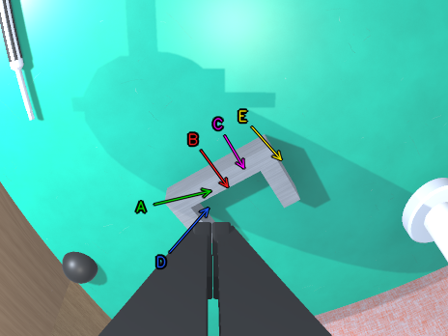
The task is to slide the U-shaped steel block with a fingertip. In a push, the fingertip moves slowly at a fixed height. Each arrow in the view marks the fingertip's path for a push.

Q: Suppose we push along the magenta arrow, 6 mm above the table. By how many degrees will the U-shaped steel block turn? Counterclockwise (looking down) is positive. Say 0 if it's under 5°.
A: -23
